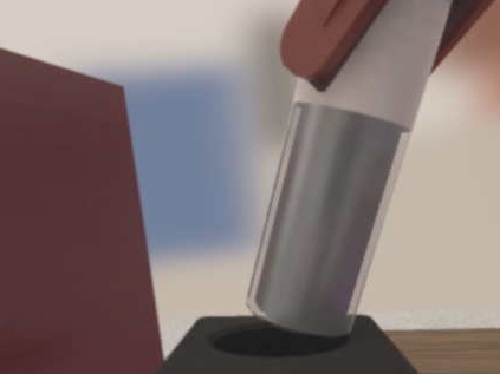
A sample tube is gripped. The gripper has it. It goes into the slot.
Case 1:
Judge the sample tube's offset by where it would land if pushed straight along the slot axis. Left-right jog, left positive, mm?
3.8 mm
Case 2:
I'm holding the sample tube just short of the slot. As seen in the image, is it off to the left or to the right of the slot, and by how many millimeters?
To the right, 3.8 mm
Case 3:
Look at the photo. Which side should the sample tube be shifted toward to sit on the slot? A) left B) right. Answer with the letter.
A
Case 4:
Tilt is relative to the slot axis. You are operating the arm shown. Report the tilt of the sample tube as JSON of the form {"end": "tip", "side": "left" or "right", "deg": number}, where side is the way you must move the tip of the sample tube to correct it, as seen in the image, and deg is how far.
{"end": "tip", "side": "right", "deg": 15}
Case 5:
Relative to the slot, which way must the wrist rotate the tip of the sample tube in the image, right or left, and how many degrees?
Right, 15 degrees
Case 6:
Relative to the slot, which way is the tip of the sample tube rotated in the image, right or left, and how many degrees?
Left, 15 degrees
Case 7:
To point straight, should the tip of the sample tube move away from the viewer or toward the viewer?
toward
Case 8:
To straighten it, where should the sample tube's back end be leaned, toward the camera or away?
It should be leaned away from the camera.
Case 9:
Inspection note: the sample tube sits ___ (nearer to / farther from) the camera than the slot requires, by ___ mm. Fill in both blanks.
Farther from, 4.2 mm
